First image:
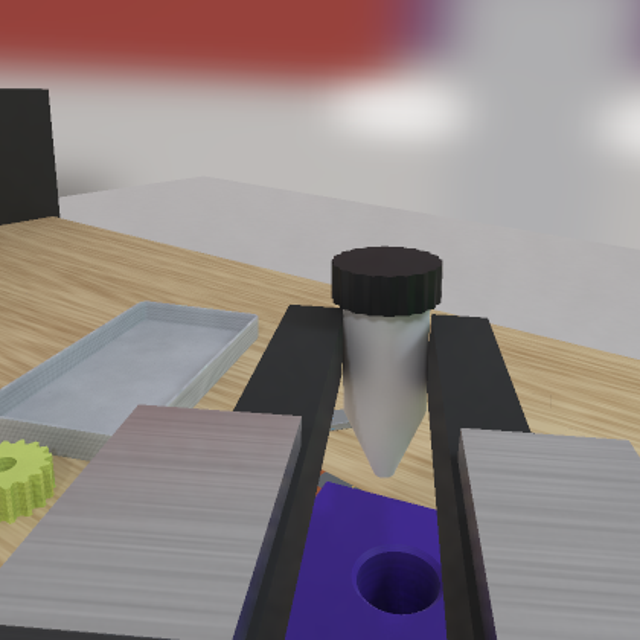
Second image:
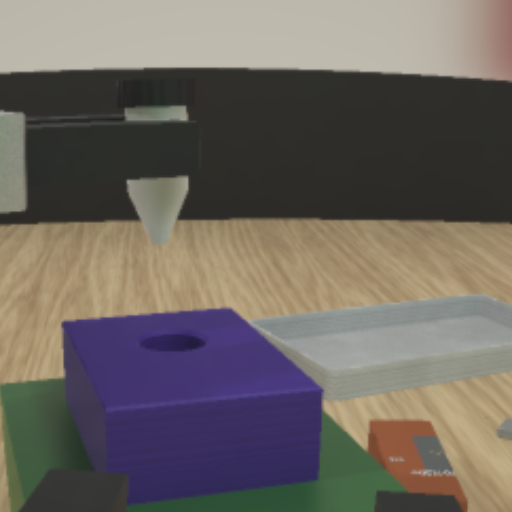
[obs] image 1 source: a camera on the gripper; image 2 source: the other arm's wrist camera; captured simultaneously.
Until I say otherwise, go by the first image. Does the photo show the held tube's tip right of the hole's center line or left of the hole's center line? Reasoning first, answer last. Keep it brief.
Tip at (384,472), hole at (398,576)
Gap along the axis ≈ 32.3 mm
Pushed straight in, it lands at (376,578)
Its miss has a component of 21.6 px left
Scale that way ≈ 3.84 px/mm
Offset = 21.6 / 3.84 = 5.6 mm
=> left

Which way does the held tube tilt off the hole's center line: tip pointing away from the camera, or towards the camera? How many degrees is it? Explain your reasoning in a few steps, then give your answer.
Tip at (384,472)
50 mm back along its center line: (386,277)
If it were straight, that would be at (397,278)
The difference has a component of 0.1 px away from the camera
At about 1.36 px/mm, that's 0.1 / 1.36 = 0.1 mm
Its top leans asin(0.1 / 50) = 0° that way
=> 0°

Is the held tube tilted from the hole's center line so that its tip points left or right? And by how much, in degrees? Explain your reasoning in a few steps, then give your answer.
Tip at (384,472)
50 mm back along its center line: (386,277)
If it were straight, that would be at (397,278)
The difference has a component of 10.5 px left
At about 4.49 px/mm, that's 10.5 / 4.49 = 2.3 mm
Its top leans asin(2.3 / 50) = 3° that way, so its tip points right
=> right, 3°

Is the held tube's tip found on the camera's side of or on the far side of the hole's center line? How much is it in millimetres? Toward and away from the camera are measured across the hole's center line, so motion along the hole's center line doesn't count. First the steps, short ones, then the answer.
The first image: tip at (384,472), hole at (398,576)
The second image: tip at (159,243), hole at (172,339)
Let g be the gap along the axis, d the offset away from the first image's camera, and s the offset to the right in the first image
s ≈ -5.6 mm
In the first image it looks 22.8 mm out along the axis: 0.74 g + 0.67 d + 0.01 s = 22.8
In the second image it looks -4.1 mm across the axis (right is positive): 0.88 d + 0.47 s = -4.1
Solving: g = 32.4 mm, d = -1.7 mm
=> camera's side, 1.7 mm
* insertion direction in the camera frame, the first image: [-0.05, 0.95, 0.30]
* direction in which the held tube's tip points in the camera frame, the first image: [-0.01, 0.96, 0.29]
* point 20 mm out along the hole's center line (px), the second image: (172,282)
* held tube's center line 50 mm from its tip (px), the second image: (155,91)
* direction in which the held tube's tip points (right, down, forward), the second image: [0.01, 0.93, 0.36]
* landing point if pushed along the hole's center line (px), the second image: (160,336)
